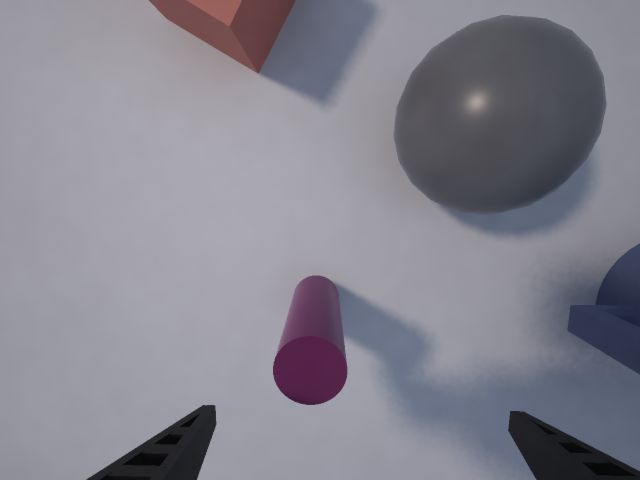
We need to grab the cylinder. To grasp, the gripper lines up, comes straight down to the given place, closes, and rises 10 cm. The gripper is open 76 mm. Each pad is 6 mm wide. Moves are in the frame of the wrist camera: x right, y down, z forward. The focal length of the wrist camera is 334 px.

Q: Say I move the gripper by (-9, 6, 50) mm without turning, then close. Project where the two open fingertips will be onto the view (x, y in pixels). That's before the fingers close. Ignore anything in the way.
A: (232, 366) and (417, 369)

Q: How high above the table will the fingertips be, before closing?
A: 36 mm

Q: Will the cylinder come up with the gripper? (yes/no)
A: no

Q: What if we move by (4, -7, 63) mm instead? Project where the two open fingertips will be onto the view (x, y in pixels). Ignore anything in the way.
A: (269, 326) and (438, 328)

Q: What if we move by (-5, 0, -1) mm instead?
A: (196, 418) and (494, 423)

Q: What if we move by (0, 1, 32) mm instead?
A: (243, 370) and (457, 374)

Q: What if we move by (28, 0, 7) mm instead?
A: (324, 401) and (596, 407)

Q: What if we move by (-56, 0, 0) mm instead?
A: (1, 415) and (291, 420)
